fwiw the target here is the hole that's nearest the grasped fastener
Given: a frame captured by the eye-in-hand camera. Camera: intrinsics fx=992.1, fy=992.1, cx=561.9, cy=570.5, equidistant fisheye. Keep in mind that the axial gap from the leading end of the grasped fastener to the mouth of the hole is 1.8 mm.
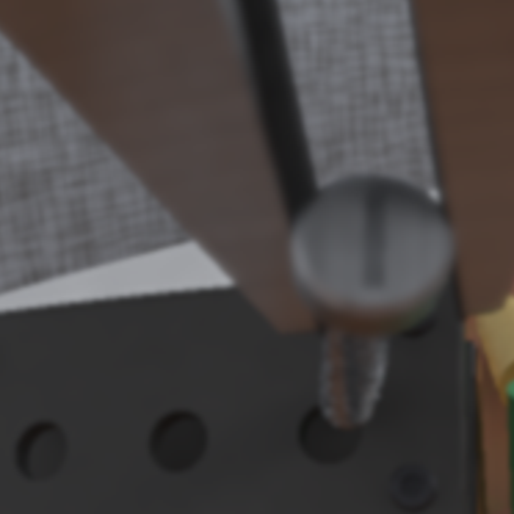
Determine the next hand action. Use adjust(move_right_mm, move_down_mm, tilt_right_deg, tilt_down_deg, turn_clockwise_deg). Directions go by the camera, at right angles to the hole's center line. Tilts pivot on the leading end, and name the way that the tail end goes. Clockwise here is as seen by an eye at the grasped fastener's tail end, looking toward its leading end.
adjust(-2.1, 2.8, -13, 2, 0)
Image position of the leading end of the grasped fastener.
(347, 402)
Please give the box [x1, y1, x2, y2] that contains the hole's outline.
[298, 400, 362, 464]
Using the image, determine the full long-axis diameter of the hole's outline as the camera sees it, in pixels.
66 px
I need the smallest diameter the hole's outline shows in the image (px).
62 px
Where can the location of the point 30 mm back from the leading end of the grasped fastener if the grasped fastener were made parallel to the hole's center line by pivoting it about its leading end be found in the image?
(280, 295)
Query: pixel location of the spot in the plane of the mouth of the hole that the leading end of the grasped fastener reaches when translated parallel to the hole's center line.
(350, 406)
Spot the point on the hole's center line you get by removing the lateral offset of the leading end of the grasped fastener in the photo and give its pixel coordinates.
(326, 428)
